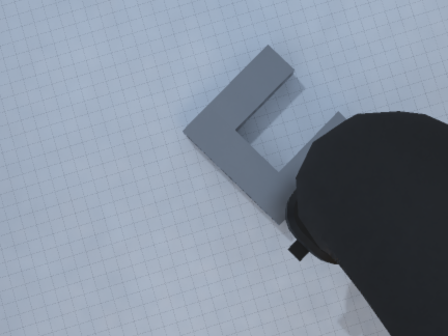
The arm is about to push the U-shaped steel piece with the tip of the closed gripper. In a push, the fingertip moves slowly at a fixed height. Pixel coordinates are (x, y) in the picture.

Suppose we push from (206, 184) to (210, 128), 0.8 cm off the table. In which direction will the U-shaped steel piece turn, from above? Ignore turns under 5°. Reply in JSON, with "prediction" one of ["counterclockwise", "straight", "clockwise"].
{"prediction": "clockwise"}
